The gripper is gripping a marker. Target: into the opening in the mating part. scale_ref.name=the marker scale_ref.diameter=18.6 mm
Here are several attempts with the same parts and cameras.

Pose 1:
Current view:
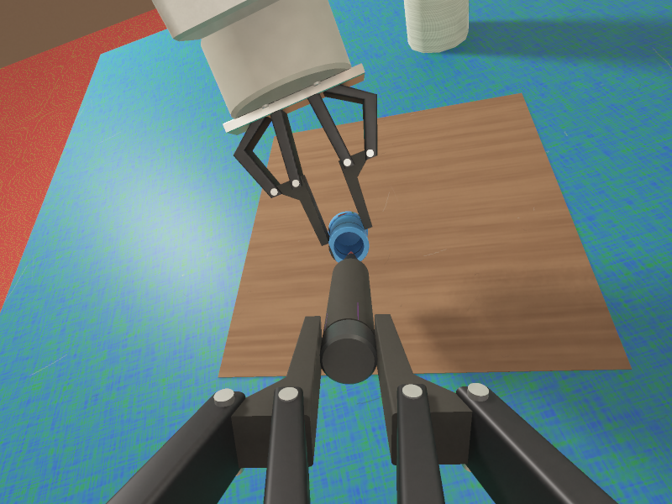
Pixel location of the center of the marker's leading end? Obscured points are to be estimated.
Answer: [351, 252]
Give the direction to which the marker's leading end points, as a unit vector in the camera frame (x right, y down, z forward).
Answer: [0.05, -0.30, 0.95]
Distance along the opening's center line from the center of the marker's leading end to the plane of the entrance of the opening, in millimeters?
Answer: 9 mm

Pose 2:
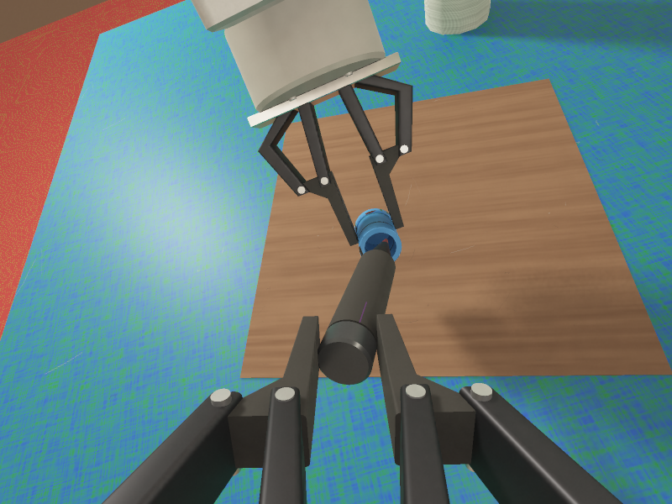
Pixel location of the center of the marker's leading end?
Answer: [386, 240]
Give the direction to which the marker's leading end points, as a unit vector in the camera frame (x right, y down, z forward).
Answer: [0.24, -0.38, 0.90]
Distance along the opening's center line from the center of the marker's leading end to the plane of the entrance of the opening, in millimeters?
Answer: 1 mm

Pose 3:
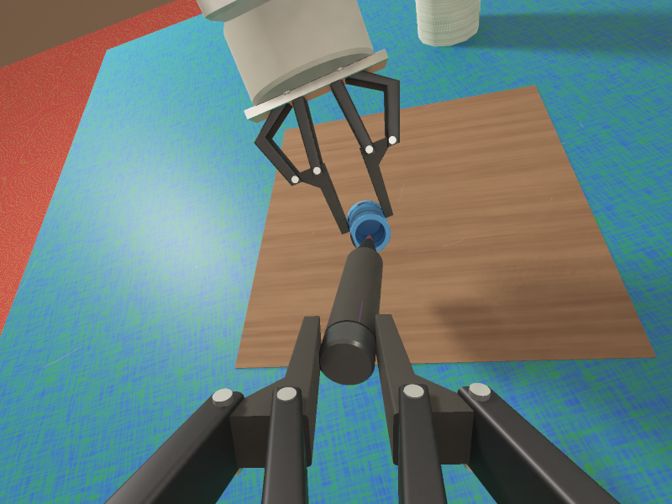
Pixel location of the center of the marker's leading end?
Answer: [369, 236]
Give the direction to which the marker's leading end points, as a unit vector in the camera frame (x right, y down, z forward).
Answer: [0.15, -0.40, 0.91]
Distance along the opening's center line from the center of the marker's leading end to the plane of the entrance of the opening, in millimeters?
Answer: 11 mm

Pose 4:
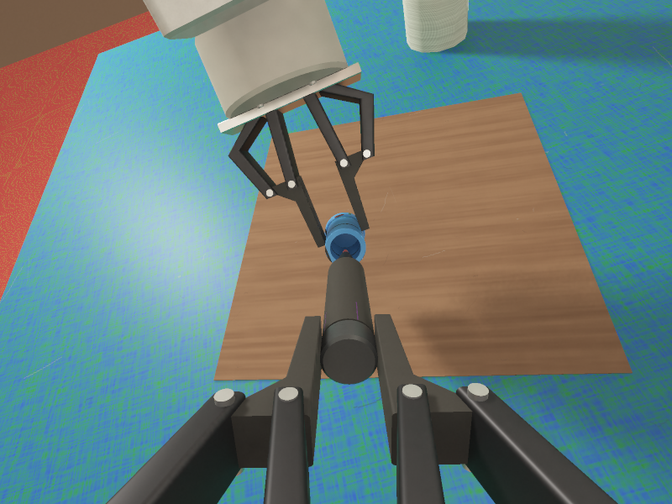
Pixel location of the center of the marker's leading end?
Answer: [345, 250]
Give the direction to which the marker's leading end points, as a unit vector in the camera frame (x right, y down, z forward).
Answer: [0.01, -0.31, 0.95]
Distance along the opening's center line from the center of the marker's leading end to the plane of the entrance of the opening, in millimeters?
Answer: 5 mm

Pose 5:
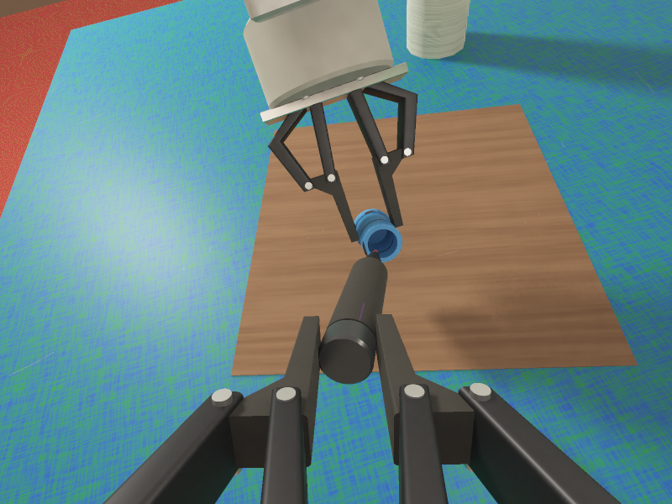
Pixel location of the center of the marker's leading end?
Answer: [375, 250]
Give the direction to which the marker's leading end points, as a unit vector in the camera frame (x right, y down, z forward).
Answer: [0.19, -0.31, 0.93]
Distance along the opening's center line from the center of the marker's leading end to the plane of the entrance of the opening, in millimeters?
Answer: 11 mm
